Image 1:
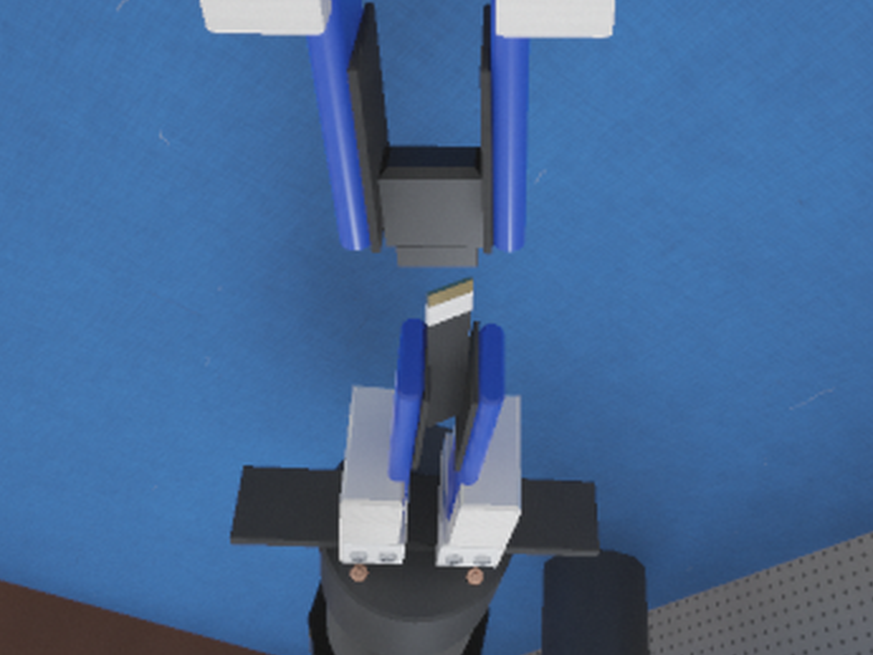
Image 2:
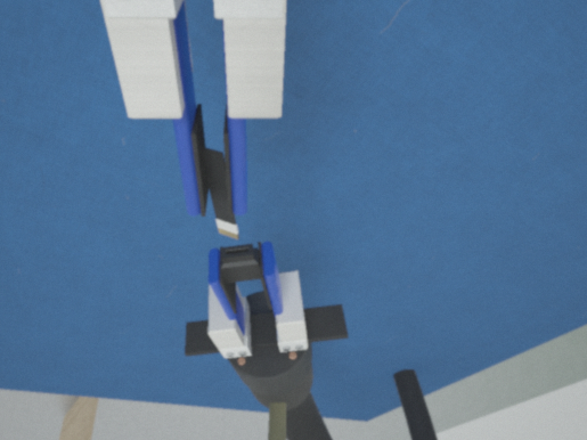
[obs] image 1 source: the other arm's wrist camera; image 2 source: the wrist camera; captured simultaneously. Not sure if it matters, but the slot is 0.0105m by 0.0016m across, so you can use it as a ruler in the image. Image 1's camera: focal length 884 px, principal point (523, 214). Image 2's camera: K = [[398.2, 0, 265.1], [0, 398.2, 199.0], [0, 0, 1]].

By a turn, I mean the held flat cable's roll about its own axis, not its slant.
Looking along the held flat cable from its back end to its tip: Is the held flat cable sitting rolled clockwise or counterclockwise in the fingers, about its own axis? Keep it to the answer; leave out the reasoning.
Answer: Clockwise
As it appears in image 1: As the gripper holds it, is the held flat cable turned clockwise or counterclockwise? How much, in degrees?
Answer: Counterclockwise, 27°
